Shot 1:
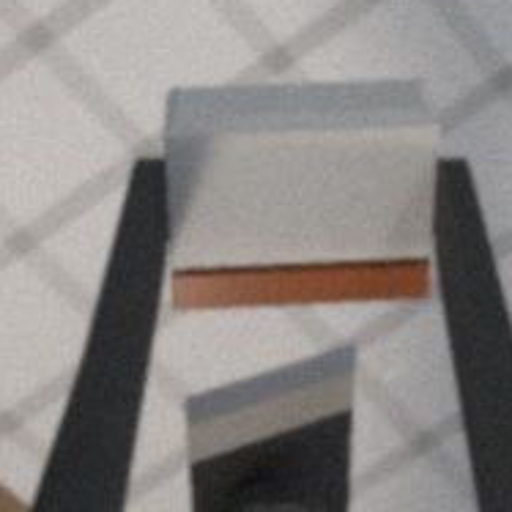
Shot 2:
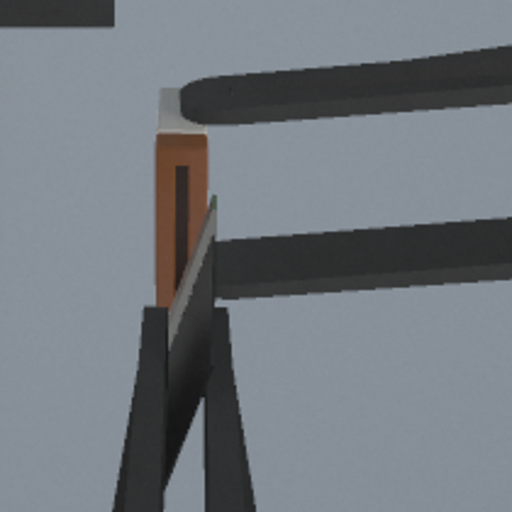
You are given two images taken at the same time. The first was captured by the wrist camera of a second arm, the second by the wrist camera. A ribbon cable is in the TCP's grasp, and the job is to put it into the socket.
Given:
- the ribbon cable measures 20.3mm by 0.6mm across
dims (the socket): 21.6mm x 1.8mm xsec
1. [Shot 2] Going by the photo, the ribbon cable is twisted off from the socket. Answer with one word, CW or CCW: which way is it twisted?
CW

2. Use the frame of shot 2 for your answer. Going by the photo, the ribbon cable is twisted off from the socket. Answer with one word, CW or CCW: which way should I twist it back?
CCW

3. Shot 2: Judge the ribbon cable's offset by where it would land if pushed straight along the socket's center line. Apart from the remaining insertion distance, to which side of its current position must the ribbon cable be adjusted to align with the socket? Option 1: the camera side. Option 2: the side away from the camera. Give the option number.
2

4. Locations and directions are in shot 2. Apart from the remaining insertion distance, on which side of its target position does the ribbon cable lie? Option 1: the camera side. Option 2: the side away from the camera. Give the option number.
1

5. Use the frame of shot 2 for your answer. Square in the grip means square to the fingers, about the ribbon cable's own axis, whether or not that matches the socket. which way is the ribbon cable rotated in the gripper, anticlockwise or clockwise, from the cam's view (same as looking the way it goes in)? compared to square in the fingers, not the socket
clockwise

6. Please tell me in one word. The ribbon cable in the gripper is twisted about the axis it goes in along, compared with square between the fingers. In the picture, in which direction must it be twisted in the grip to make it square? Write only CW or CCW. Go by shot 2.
CCW

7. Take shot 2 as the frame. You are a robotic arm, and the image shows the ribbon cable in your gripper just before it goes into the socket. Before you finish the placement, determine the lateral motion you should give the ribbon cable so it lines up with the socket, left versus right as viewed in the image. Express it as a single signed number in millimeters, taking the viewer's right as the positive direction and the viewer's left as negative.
-1.4 mm

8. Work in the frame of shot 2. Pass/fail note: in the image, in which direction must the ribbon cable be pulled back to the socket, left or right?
Left

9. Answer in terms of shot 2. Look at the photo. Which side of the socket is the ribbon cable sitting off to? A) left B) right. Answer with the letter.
B

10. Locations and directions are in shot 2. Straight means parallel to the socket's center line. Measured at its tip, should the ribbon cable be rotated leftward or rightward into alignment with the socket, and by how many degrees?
Leftward, 2°
